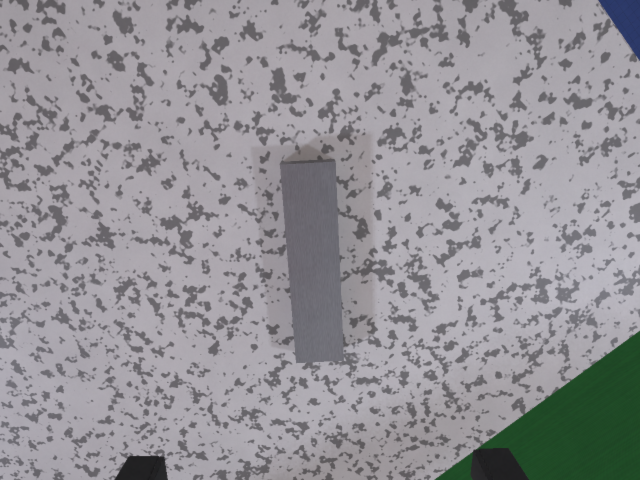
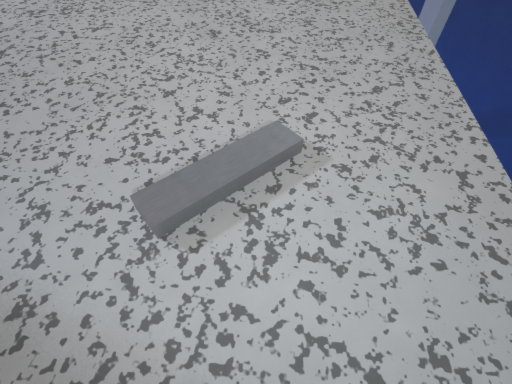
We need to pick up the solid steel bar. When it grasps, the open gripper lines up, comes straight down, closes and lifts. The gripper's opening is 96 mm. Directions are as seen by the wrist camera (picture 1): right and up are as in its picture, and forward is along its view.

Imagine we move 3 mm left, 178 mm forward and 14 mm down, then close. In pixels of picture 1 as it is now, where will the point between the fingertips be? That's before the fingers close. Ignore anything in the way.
(315, 354)

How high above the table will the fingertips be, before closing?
4 mm

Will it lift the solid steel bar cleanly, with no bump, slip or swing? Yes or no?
No
